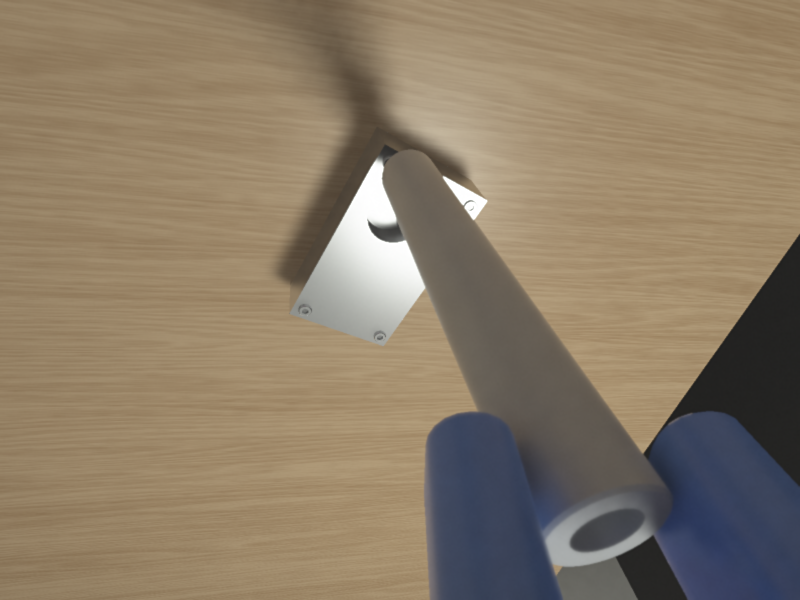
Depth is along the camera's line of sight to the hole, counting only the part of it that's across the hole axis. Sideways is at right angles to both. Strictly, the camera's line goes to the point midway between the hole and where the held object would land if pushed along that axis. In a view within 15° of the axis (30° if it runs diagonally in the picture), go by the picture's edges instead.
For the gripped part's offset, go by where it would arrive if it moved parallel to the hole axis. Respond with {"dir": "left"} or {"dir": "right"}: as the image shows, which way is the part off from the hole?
{"dir": "right"}
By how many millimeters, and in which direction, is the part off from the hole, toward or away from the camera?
22.0 mm toward the camera
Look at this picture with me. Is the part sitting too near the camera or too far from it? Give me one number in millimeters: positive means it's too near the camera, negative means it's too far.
+22.0 mm
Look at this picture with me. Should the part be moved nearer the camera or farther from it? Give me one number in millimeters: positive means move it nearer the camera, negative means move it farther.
-22.0 mm
